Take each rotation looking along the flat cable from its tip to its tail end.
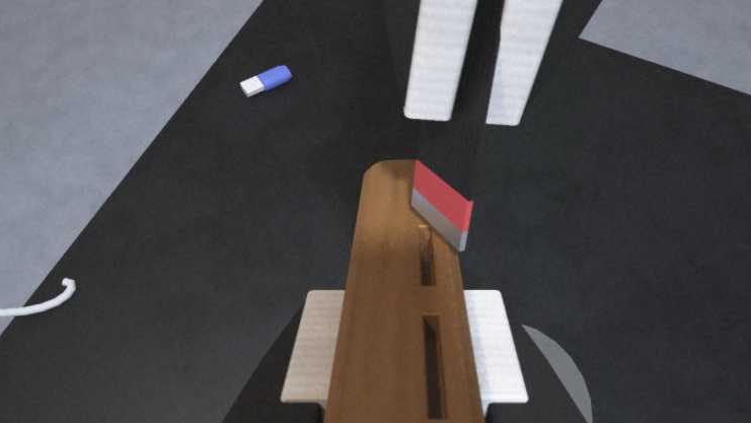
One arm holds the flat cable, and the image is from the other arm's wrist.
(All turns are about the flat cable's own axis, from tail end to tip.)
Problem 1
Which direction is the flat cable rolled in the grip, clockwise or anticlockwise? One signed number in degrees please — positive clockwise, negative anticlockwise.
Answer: +21
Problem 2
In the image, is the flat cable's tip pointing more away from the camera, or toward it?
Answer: Away
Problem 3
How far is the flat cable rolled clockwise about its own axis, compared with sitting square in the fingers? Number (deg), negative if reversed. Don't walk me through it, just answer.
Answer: +21
